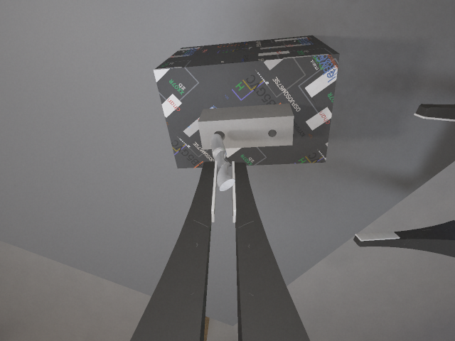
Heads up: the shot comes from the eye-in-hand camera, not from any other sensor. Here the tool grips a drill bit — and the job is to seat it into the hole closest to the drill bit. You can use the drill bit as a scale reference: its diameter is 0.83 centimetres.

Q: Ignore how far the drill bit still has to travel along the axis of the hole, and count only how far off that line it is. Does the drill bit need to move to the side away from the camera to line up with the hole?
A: Yes

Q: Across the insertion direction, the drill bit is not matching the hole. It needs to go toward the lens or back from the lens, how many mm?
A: Back from the lens, 1.9 mm.

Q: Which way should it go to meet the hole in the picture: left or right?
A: Right

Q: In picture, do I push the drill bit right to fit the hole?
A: Yes

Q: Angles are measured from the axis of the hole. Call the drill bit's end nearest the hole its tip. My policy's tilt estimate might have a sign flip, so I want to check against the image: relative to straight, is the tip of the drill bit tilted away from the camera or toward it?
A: The tip is tilted away from the camera.

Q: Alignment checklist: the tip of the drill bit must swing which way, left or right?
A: right

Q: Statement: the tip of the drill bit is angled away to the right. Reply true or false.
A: false
